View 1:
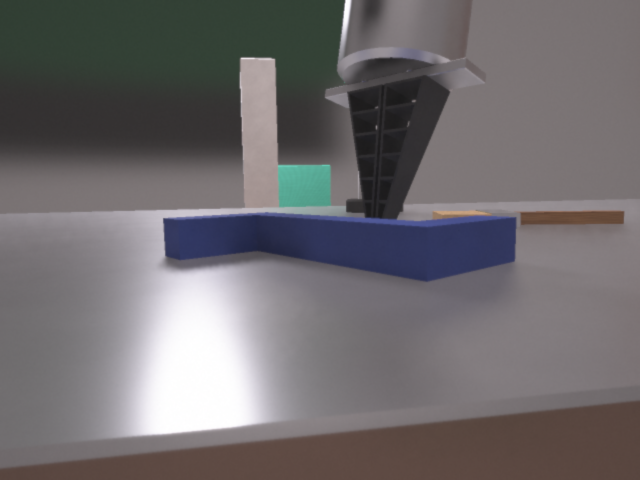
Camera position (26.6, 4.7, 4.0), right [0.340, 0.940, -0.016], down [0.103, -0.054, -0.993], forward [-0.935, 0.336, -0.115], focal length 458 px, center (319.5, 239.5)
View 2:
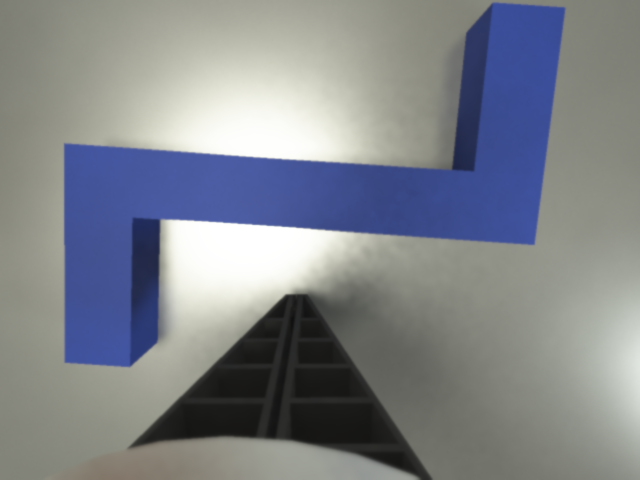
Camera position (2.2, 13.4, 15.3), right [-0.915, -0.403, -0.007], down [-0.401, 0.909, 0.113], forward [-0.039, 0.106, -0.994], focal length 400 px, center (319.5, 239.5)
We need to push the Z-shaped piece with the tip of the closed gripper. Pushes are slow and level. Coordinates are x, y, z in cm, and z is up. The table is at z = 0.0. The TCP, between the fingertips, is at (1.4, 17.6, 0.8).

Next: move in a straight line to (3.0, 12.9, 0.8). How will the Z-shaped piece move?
It slides along with almost no turn.

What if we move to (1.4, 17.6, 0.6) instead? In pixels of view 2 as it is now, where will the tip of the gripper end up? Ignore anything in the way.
(297, 304)
